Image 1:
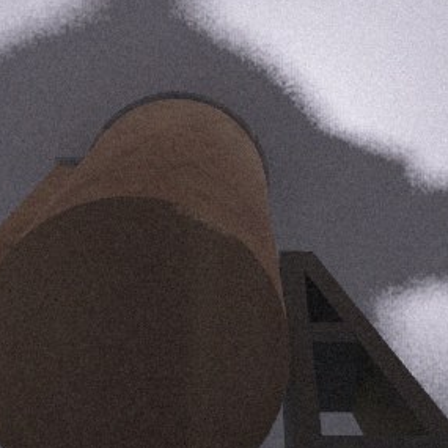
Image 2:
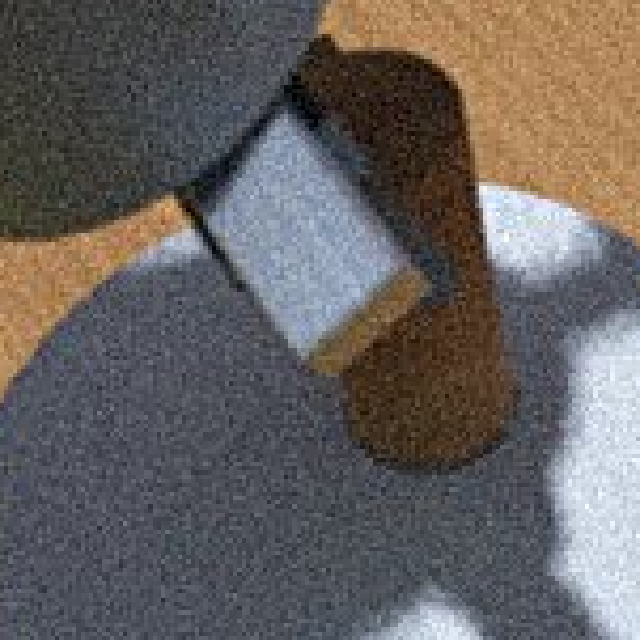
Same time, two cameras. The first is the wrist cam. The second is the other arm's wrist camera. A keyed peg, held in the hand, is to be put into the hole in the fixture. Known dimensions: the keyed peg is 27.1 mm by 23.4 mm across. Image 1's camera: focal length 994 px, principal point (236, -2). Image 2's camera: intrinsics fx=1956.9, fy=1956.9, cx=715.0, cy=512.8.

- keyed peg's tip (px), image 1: (175, 188)
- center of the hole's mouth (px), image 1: (176, 184)
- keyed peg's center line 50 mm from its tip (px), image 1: (138, 325)
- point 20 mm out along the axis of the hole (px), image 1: (165, 222)
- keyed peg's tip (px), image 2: (430, 397)
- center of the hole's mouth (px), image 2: (432, 404)
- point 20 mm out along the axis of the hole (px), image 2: (412, 317)
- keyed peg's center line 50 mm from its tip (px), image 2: (374, 155)
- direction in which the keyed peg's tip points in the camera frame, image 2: [0.01, 0.53, 0.85]
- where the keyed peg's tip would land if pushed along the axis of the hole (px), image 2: (432, 404)
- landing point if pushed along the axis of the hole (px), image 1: (176, 185)
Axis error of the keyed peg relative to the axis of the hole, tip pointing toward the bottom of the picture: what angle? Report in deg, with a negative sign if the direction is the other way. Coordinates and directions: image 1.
0
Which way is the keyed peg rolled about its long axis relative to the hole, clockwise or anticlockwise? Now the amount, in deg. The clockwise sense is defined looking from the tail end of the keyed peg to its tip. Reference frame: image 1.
0 degrees
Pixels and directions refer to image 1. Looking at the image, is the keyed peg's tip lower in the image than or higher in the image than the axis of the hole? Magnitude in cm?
lower, 0.01 cm
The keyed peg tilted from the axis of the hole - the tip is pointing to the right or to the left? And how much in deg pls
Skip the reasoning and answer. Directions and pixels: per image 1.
0 degrees
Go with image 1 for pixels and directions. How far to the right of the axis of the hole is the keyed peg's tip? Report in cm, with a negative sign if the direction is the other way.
0.00
